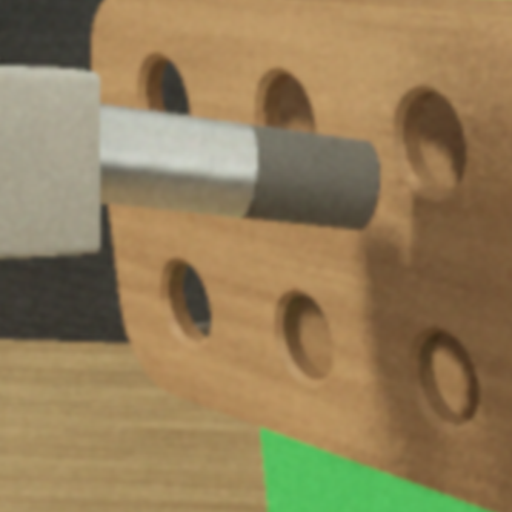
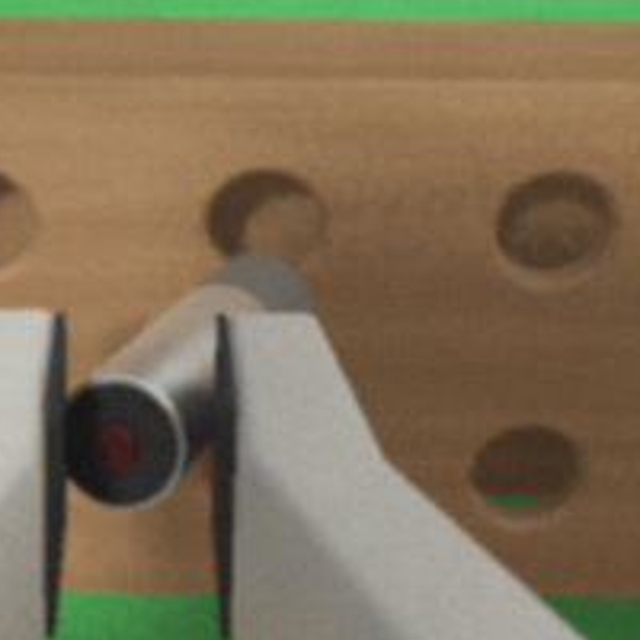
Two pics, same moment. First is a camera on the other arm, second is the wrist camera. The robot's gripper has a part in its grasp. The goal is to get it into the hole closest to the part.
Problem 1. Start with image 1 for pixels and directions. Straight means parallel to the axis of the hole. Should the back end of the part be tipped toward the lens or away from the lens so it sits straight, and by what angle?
Toward the lens, 15°
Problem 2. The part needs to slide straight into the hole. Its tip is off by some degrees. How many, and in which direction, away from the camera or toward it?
15 degrees, toward the camera.
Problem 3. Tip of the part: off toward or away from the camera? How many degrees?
Toward, 15°
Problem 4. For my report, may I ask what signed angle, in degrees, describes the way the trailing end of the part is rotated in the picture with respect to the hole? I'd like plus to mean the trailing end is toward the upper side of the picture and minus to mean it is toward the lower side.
+16°
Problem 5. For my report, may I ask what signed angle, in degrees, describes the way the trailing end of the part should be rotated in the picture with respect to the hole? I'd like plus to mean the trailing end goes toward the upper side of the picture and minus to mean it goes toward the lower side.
-16°
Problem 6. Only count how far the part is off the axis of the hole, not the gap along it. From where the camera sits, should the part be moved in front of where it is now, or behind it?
in front
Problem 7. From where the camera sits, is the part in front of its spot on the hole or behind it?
behind
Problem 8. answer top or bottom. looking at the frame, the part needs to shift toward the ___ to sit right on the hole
top
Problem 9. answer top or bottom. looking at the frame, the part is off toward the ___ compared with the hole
bottom
